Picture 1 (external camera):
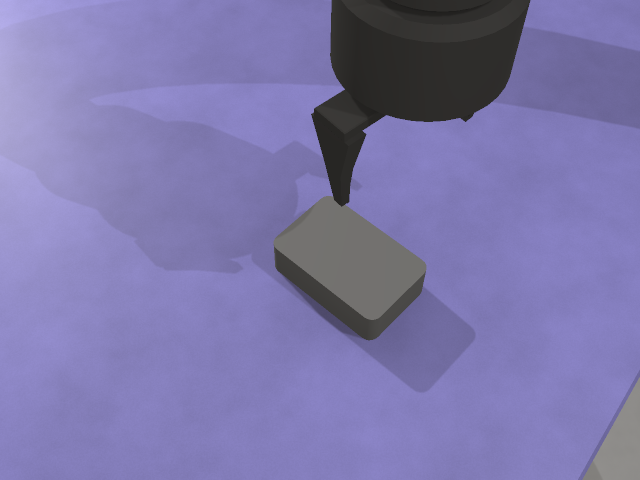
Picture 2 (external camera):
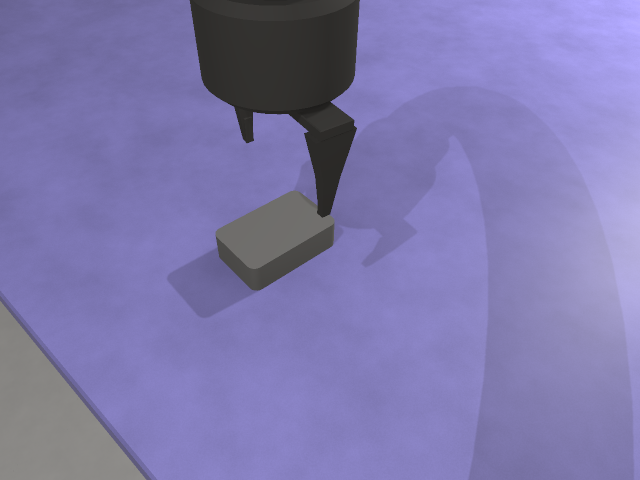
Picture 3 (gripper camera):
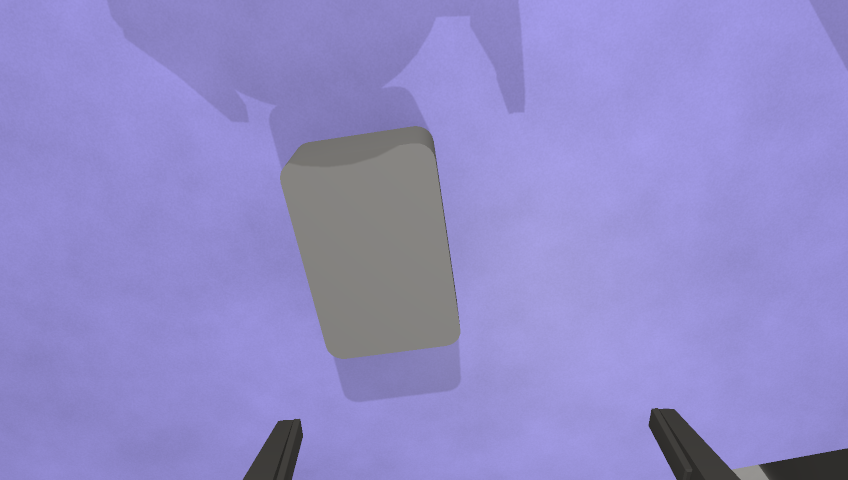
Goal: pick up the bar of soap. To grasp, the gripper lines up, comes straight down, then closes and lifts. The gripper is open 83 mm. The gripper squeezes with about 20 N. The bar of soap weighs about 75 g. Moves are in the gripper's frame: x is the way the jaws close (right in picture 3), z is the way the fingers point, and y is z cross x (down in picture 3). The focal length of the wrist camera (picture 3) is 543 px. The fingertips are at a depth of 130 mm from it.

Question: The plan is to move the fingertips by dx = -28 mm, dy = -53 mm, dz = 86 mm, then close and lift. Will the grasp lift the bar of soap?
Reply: No.

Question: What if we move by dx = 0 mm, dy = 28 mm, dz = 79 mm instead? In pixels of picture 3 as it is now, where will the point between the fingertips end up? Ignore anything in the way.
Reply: (456, 329)

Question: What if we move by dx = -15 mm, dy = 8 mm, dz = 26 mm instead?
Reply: (414, 379)

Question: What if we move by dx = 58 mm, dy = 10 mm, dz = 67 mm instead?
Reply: (620, 302)

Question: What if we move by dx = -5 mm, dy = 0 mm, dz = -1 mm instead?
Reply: (453, 424)
